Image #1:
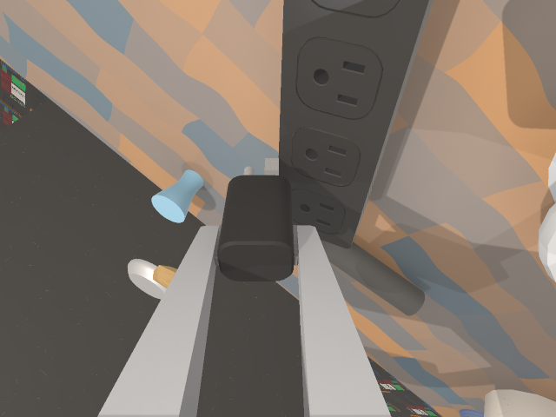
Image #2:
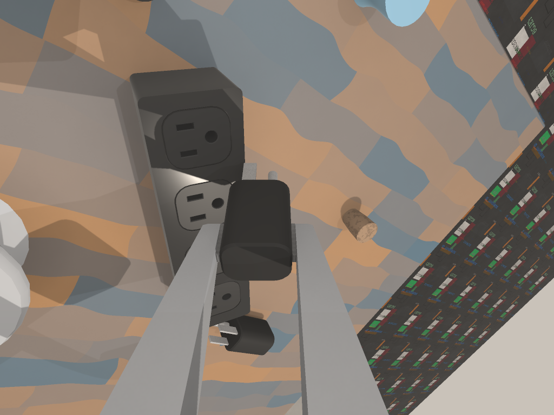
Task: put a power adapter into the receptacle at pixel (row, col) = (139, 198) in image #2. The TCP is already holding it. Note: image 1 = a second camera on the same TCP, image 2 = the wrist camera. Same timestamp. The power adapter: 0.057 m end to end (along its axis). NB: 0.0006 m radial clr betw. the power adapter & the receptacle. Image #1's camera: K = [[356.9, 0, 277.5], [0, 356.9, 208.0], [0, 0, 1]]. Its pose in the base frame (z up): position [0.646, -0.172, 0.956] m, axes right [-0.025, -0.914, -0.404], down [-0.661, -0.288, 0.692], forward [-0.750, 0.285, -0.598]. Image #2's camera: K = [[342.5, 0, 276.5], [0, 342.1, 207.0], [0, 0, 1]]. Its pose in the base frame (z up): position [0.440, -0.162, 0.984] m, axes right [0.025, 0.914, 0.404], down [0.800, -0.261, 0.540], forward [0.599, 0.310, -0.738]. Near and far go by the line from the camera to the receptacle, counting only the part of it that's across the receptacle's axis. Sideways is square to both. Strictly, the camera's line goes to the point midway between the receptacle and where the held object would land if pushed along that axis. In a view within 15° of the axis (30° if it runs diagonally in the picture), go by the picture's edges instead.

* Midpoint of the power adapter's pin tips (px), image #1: [261, 169]
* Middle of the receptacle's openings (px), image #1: [315, 212]
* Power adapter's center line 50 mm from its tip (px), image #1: [256, 248]
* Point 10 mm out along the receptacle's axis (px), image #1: [308, 226]
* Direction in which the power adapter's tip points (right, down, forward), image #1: [0.00, -0.68, 0.73]
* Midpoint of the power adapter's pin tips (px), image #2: [261, 174]
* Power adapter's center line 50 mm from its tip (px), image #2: [257, 249]
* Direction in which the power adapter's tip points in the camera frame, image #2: [0.00, -0.68, 0.73]
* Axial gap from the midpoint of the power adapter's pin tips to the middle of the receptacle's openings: 0.40 cm
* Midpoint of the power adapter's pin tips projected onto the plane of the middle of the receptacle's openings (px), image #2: [258, 170]
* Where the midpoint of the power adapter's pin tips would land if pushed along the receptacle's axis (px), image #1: [265, 164]

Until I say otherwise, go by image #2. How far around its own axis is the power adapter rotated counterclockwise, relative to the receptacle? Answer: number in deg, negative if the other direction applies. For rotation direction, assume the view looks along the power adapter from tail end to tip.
3

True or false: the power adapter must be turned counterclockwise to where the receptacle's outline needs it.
False

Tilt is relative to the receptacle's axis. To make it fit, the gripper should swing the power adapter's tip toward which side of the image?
Left

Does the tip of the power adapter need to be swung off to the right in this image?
No.

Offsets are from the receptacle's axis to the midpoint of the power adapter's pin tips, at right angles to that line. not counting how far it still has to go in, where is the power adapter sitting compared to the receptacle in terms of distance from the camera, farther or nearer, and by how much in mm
farther, 32.9 mm

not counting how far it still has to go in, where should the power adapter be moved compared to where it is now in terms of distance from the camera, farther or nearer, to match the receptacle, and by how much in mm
nearer, 32.9 mm

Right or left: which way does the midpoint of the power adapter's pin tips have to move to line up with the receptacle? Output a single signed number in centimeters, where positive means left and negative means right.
1.46

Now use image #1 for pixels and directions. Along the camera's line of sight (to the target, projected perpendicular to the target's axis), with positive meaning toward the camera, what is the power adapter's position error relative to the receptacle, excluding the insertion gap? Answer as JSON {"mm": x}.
{"mm": 12.4}

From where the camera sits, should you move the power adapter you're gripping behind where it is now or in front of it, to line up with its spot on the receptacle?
Behind

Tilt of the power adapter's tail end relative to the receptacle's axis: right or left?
Right

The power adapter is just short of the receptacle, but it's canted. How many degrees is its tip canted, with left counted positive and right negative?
+20°
